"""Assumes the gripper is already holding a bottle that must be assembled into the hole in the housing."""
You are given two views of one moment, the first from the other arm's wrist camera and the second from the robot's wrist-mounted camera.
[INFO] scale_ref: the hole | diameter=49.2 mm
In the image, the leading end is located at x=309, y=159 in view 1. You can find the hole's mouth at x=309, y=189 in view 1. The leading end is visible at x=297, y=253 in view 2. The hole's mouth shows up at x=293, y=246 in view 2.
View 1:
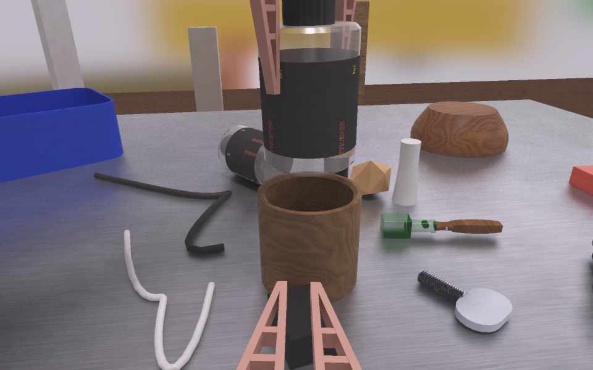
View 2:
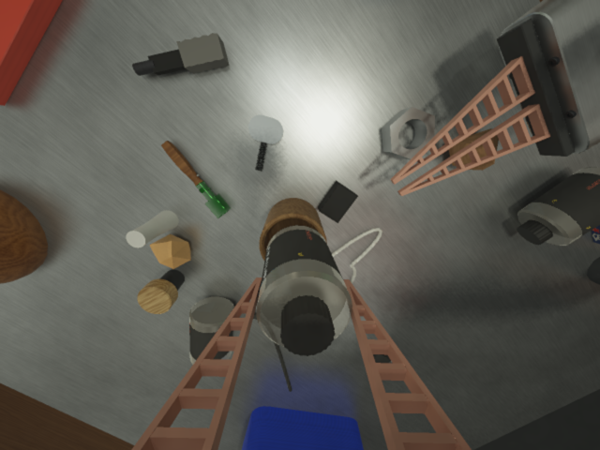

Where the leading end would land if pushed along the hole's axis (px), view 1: x=309, y=193
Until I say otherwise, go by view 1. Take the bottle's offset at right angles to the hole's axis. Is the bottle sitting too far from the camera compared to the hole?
No
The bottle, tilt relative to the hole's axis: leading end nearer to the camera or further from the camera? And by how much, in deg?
Further, 2.5°
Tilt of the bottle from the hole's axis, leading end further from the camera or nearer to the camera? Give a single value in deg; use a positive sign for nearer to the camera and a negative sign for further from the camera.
-2.5
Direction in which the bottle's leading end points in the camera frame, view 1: [0.03, 0.90, 0.44]
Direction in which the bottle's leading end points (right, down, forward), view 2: [-0.07, -0.33, 0.94]
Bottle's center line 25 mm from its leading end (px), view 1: x=309, y=112
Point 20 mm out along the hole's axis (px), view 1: x=309, y=155
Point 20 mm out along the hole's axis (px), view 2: x=293, y=257
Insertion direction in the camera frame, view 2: [-0.03, -0.34, 0.94]
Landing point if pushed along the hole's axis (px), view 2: x=297, y=243
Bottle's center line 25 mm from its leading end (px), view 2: x=299, y=271
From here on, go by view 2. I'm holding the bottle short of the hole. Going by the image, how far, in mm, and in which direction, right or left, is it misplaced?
3.4 mm, right
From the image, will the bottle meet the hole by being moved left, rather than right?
Yes
